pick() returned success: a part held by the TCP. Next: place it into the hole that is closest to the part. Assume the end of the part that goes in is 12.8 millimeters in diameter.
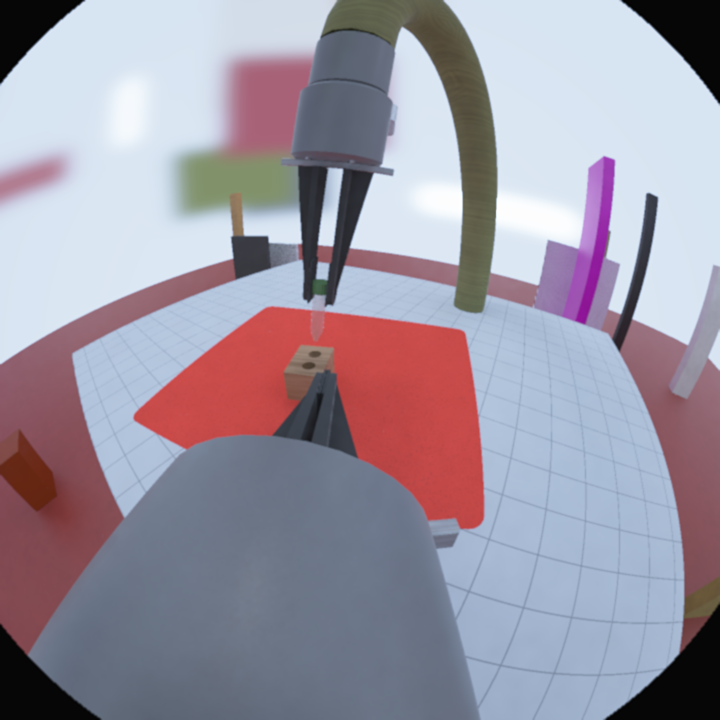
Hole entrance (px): (314, 354)
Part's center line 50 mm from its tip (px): (319, 296)
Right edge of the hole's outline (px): (321, 353)
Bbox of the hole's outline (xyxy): [308, 350, 321, 357]
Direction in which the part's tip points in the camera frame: [-0.14, 0.82, 0.56]
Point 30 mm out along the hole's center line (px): (313, 328)
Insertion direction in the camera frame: [-0.01, 0.85, 0.52]
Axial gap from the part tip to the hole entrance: 13 mm
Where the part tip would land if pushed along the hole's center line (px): (316, 351)
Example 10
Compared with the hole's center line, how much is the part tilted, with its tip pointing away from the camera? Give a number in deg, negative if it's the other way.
4
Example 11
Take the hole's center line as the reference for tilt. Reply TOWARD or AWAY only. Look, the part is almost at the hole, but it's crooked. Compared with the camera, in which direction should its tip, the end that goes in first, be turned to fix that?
TOWARD
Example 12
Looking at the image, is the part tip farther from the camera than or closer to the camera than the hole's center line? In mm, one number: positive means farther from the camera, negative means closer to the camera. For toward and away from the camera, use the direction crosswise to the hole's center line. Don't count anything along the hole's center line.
5
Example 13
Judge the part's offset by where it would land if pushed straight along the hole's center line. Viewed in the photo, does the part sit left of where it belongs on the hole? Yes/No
No
